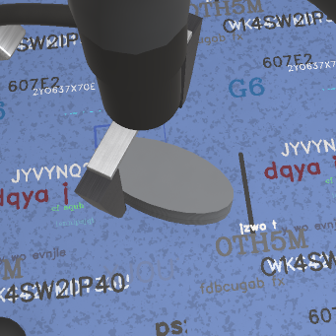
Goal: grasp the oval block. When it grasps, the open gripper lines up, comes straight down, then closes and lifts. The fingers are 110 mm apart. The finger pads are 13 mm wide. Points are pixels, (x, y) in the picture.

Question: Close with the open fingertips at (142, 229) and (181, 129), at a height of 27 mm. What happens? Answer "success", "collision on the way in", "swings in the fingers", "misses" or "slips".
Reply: success
